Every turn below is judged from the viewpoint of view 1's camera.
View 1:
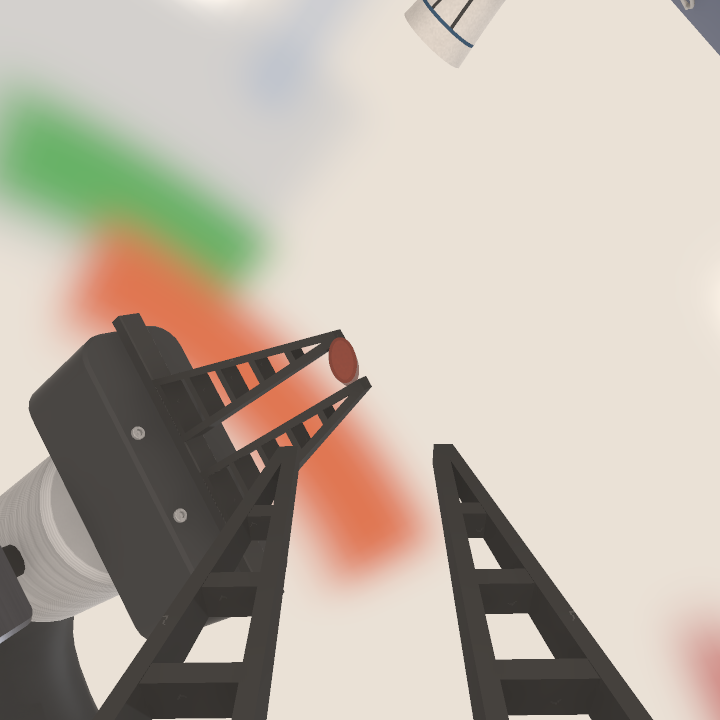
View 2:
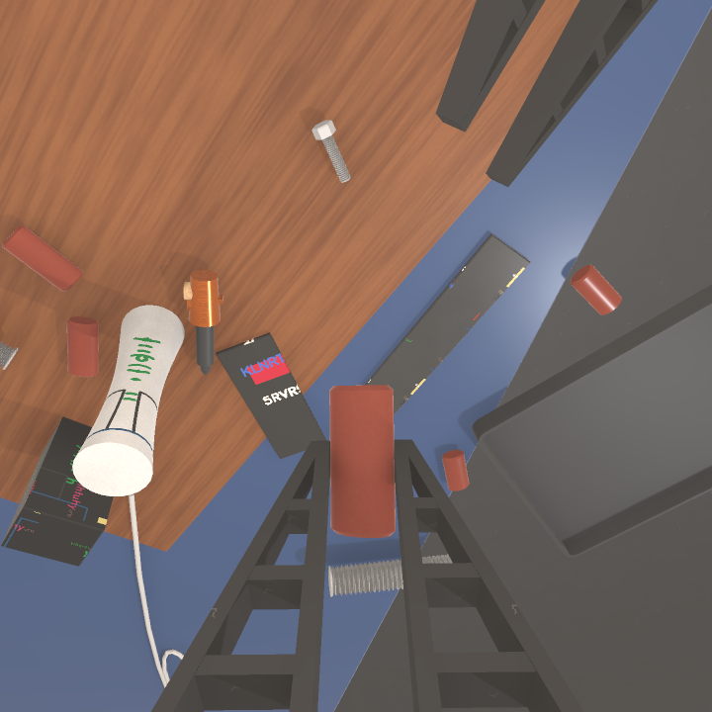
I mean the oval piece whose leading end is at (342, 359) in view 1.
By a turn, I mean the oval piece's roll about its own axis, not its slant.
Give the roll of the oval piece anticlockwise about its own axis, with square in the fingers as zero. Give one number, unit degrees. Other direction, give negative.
-18.5

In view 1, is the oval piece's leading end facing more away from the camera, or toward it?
toward

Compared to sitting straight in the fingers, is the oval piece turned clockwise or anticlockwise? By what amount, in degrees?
clockwise, 18.5°
